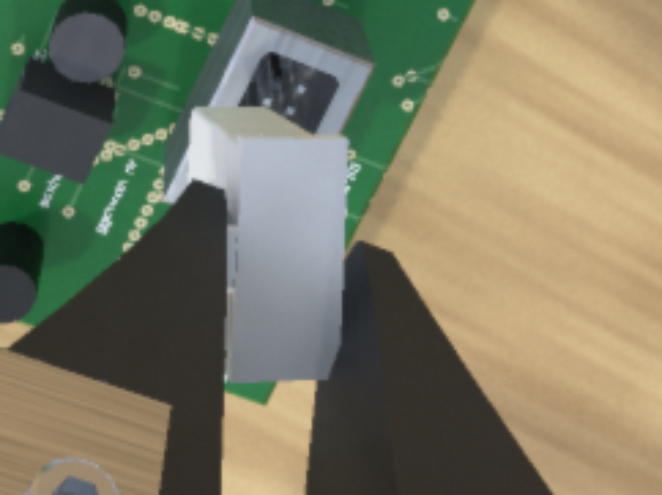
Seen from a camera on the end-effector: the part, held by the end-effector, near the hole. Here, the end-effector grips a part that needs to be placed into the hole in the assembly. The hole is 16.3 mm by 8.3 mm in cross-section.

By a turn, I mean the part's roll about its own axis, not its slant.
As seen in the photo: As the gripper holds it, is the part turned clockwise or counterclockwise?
Counterclockwise

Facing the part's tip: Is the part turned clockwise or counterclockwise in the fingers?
Clockwise

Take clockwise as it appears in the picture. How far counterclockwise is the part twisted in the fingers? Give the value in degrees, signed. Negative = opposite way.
19

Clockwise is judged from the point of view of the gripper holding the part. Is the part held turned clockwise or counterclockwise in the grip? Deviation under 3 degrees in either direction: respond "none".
Counterclockwise
